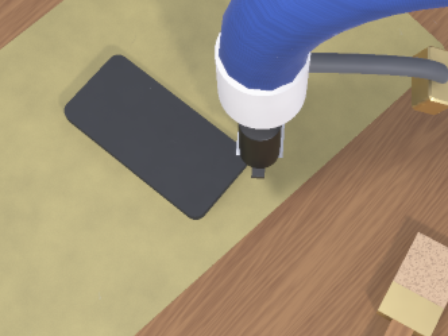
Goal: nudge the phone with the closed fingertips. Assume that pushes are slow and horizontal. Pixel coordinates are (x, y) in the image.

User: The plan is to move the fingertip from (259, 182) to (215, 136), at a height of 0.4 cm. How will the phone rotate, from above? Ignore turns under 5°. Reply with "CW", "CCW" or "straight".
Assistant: CCW
